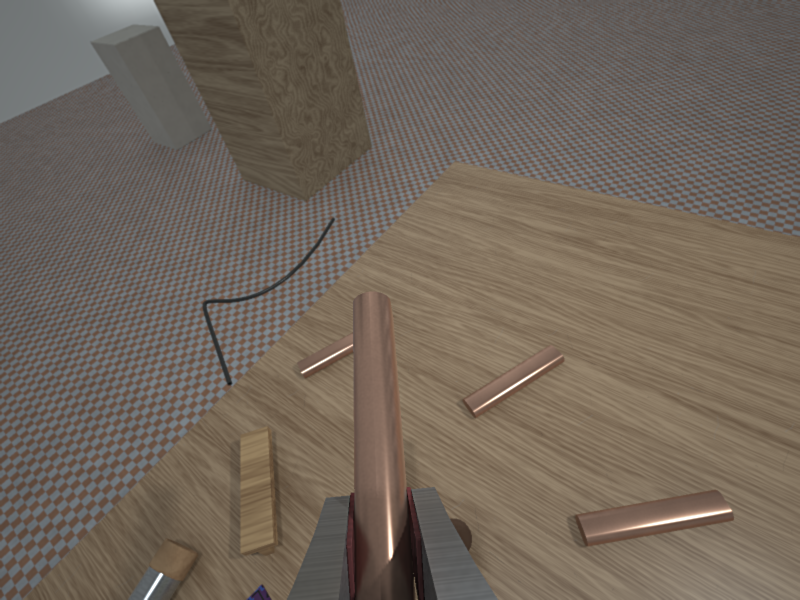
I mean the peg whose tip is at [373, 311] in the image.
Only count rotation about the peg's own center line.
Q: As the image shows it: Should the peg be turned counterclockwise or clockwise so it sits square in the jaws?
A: clockwise

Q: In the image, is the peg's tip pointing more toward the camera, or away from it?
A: away
